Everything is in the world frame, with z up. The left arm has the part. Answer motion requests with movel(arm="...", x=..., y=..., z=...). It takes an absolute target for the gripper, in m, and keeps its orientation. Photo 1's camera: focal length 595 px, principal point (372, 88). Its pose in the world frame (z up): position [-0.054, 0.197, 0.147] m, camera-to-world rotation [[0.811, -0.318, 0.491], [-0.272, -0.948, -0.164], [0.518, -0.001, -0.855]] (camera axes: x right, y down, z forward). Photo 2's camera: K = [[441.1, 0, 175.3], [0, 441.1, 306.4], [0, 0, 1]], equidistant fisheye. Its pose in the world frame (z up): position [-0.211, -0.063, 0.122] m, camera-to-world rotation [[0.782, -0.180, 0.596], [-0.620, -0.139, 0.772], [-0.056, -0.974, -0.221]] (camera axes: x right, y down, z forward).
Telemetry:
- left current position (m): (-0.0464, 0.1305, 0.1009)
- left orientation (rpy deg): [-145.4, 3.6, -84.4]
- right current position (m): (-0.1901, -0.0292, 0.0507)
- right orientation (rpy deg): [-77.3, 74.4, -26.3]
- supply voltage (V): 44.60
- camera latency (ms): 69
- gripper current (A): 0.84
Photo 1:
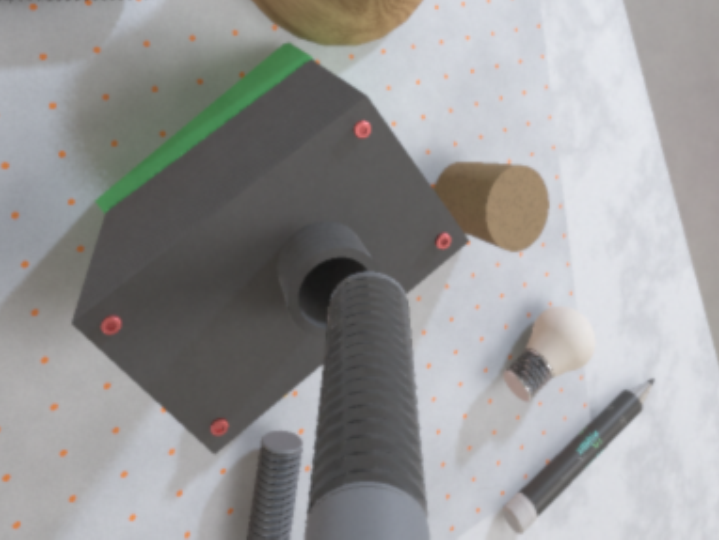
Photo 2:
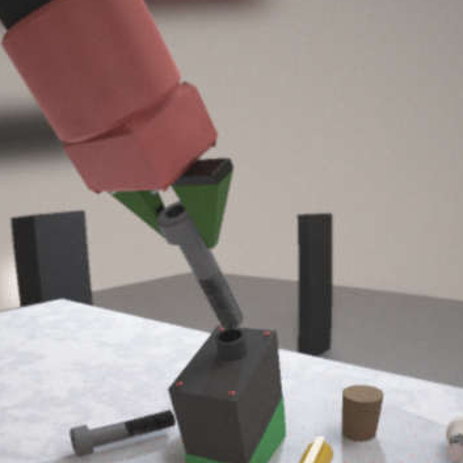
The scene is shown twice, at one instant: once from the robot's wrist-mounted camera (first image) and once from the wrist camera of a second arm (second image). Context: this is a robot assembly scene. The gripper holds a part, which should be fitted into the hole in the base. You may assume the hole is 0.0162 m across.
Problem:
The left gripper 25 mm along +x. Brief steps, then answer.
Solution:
Now at (-0.0464, 0.1305, 0.1009)
Move by (0.0250, 0.0000, 0.0000)
x: -0.0464 + 0.0250 = -0.0214
y: 0.1305 + 0.0000 = 0.1305
z: 0.1009 + 0.0000 = 0.1009
Answer: movel(arm="left", x=-0.0214, y=0.1305, z=0.1009)
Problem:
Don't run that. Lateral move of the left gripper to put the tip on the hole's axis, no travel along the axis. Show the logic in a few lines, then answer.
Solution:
Now at (-0.0464, 0.1305, 0.1009)
Move by (-0.0046, -0.0004, -0.0013)
x: -0.0464 - 0.0046 = -0.0510
y: 0.1305 - 0.0004 = 0.1301
z: 0.1009 - 0.0013 = 0.0996
Answer: movel(arm="left", x=-0.0510, y=0.1301, z=0.0996)
